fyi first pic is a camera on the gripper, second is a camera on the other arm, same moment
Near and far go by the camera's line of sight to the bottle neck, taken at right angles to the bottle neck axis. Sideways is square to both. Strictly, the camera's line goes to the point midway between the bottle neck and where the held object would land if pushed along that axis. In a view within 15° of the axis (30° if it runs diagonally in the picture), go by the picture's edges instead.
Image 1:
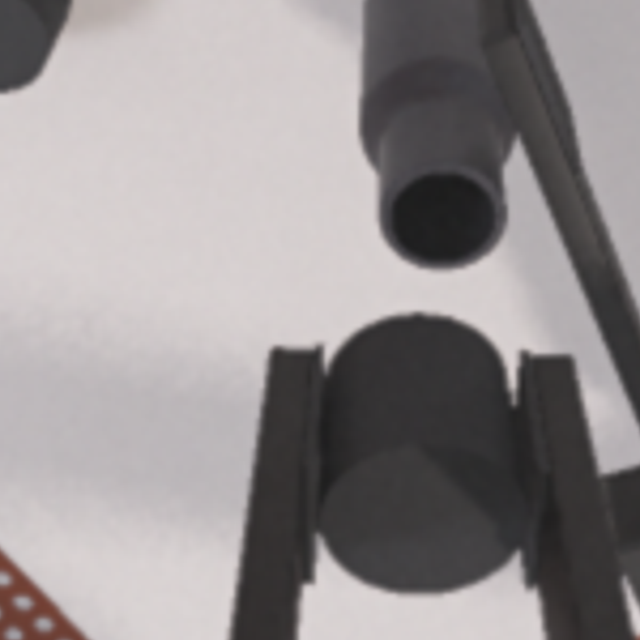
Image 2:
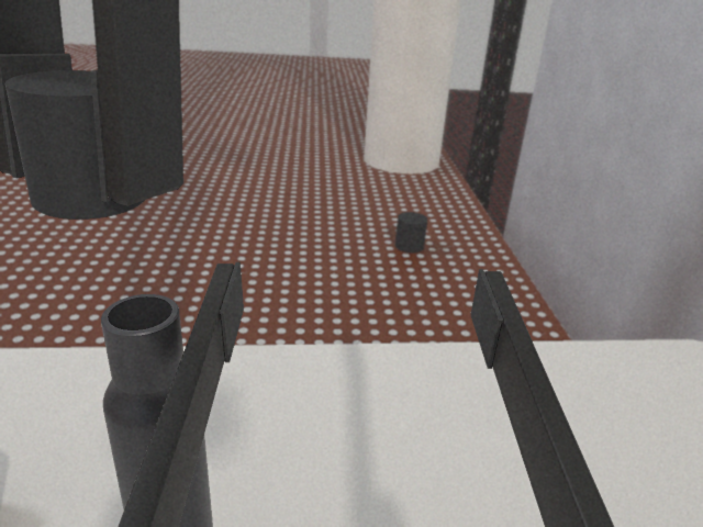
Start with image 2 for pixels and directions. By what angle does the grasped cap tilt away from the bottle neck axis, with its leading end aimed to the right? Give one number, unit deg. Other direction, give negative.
-1
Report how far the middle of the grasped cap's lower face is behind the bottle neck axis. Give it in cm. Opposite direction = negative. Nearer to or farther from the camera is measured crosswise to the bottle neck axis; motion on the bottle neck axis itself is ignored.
-0.05
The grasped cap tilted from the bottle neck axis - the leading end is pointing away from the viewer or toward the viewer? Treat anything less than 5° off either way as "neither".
neither
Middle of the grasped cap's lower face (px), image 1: (416, 386)
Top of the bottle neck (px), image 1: (442, 218)
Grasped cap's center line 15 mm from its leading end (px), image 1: (421, 475)
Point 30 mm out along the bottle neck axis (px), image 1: (450, 361)
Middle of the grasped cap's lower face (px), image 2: (91, 197)
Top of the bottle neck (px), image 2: (140, 312)
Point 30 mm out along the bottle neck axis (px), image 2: (122, 187)
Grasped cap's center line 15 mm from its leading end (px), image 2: (79, 122)
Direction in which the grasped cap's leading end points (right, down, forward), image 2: [-0.08, 0.87, 0.48]
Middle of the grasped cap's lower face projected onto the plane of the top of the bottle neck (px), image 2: (112, 318)
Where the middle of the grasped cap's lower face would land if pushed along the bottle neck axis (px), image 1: (413, 248)
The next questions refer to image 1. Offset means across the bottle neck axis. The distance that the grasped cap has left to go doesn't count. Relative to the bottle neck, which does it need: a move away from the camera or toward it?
toward
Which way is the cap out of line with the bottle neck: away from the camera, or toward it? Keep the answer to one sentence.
It is out of line away from the camera.
